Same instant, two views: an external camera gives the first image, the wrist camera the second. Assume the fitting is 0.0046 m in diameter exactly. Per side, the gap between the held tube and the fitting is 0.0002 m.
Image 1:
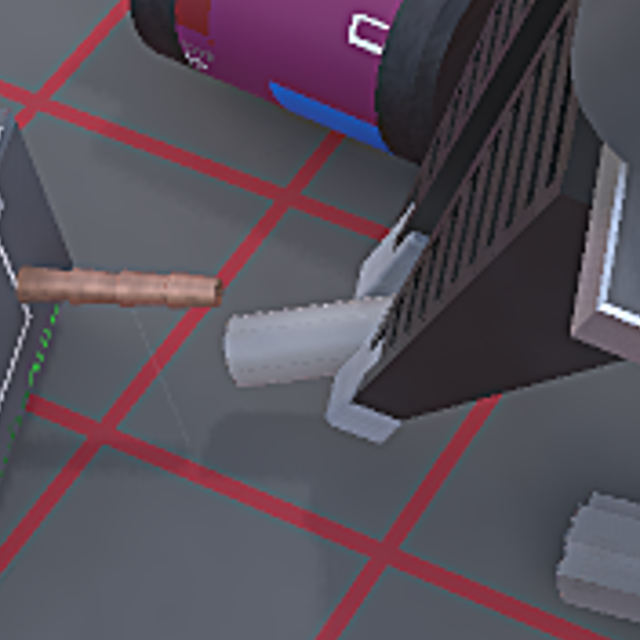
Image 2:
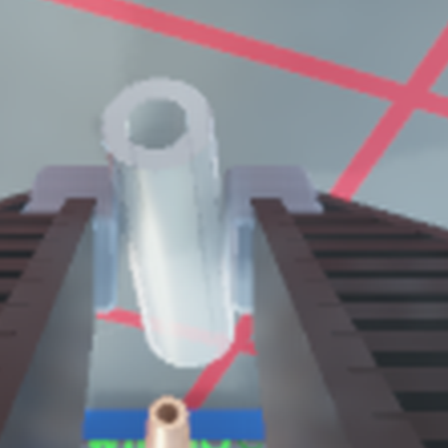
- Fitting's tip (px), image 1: [219, 292]
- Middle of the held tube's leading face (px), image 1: [237, 352]
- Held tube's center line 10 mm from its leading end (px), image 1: [313, 341]
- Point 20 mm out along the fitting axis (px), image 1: [379, 299]
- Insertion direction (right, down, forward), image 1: [-1.00, -0.03, 0.06]
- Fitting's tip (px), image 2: [168, 413]
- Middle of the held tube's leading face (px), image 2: [190, 327]
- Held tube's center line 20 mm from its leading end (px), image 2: [173, 224]
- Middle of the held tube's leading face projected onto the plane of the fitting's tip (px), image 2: [190, 333]
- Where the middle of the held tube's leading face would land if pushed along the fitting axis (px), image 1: [229, 351]

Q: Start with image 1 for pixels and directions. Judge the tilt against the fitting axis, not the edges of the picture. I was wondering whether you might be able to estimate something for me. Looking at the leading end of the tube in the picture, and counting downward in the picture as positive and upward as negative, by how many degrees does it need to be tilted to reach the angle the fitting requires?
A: -10°

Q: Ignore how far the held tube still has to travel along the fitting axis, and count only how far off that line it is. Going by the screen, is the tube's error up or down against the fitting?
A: The error is down on the screen.

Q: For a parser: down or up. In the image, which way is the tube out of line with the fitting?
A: down

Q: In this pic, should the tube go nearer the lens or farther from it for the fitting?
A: Nearer

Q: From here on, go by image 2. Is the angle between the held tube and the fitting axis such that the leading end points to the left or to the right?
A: Right

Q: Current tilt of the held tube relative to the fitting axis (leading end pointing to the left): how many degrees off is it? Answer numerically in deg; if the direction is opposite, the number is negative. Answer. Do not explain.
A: -5
